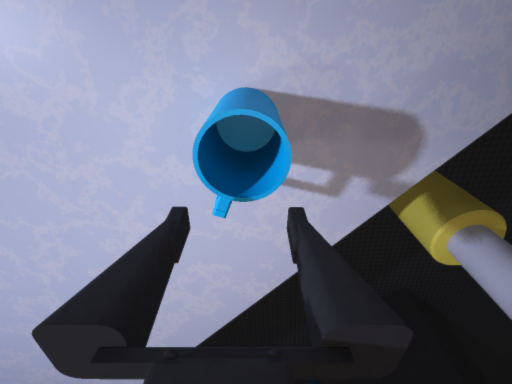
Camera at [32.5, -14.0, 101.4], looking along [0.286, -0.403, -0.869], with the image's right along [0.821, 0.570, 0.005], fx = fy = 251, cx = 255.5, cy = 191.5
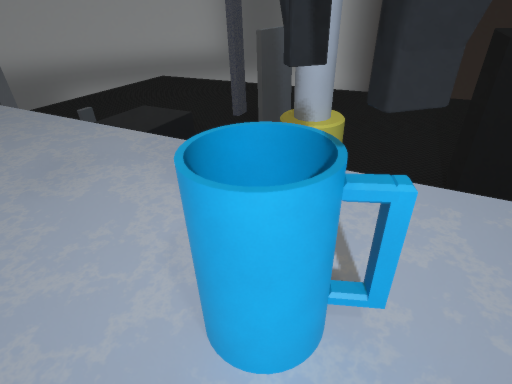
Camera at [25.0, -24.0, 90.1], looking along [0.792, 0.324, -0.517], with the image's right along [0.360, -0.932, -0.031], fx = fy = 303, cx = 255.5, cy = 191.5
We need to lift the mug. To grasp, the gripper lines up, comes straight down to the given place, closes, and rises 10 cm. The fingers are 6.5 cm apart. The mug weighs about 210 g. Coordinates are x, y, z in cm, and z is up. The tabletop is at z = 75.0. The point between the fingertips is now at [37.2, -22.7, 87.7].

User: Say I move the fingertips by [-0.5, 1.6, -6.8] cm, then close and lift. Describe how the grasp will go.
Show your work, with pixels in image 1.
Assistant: Open fingertips: [210, 156] and [285, 157]
Their height above the table: 5.9 cm
Way in: a finger hits the mug at [200, 178].
Answer: A finger hits the mug on the way in.

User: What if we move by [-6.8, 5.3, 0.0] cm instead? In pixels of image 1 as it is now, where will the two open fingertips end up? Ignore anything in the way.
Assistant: [115, 83] and [245, 84]

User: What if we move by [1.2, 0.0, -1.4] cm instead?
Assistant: [208, 214] and [298, 215]
